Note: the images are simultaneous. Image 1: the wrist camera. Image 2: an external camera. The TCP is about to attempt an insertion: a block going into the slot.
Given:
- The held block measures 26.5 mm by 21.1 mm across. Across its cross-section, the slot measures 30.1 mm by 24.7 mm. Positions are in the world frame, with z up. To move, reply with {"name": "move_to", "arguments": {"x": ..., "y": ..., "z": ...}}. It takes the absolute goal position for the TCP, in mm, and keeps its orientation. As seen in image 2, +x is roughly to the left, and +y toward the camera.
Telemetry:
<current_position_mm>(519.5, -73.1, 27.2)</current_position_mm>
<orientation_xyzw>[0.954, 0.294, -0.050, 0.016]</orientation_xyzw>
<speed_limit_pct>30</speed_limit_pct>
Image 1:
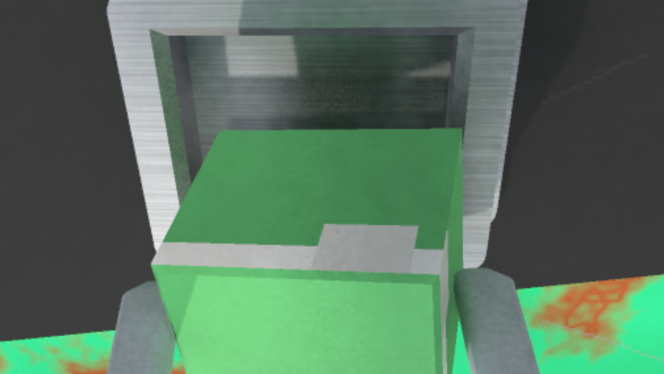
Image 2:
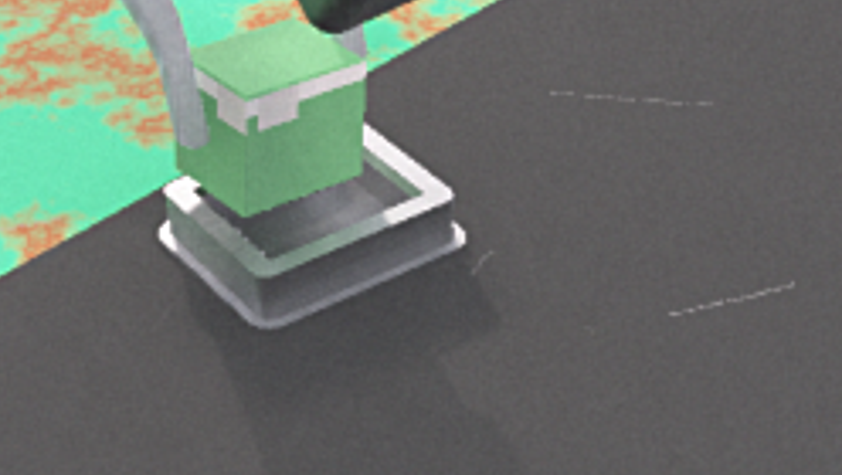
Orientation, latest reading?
[0.954, 0.294, -0.050, 0.016]
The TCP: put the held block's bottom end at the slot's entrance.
{"name": "move_to", "arguments": {"x": 512.4, "y": -69.5, "z": 25.4}}
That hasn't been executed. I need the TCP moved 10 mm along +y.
{"name": "move_to", "arguments": {"x": 519.5, "y": -63.1, "z": 27.2}}
